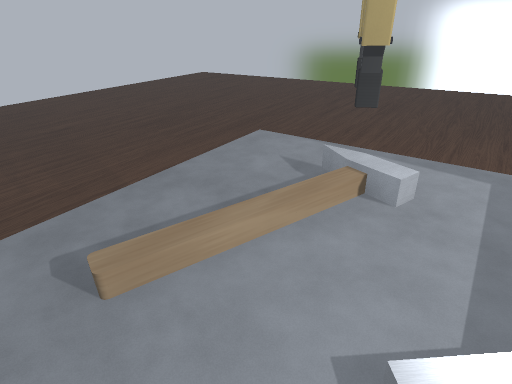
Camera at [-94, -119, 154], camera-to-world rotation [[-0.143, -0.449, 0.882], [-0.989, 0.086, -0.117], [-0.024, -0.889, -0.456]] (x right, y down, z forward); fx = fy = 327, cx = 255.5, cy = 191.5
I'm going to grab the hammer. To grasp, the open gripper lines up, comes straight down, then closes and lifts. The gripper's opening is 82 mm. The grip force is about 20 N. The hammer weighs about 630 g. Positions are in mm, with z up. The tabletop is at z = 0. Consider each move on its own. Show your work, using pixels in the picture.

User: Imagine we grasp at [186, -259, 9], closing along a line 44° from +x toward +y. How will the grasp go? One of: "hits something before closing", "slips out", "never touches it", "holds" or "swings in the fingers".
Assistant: Open fingertips: [320, 173] and [399, 194]
Their height above the table: 9 mm
Way in: a finger hits the hammer at [400, 178].
Answer: hits something before closing

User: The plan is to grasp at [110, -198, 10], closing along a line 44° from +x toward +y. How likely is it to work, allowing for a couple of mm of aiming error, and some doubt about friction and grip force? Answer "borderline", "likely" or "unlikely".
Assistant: Open fingertips: [280, 214] and [376, 249]
Their height above the table: 10 mm
Way in: a finger hits the hammer at [273, 206].
Answer: unlikely
